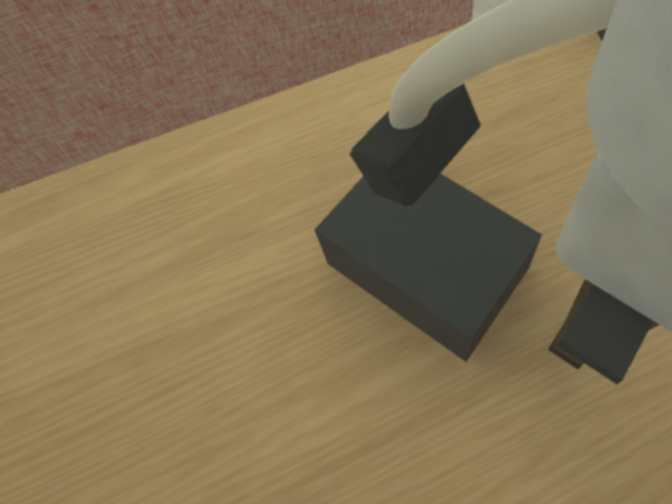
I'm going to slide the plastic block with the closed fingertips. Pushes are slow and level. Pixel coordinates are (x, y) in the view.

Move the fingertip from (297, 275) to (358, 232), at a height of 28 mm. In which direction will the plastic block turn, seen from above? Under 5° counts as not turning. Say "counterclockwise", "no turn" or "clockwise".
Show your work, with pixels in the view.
In the view, it goes mostly right.
The center of mass is at (428, 250). Projected to the push's height, it's at (428, 245).
The push's line passes above the center of mass.
Pushing right, above the center of mass, turns it clockwise.
Answer: clockwise
